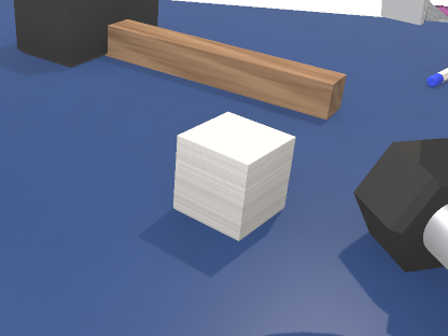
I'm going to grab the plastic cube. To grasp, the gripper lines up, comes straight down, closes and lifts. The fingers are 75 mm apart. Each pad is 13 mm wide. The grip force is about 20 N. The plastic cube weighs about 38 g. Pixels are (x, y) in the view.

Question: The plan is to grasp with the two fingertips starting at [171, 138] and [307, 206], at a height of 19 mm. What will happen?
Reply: It's held firmly, and lifts cleanly.
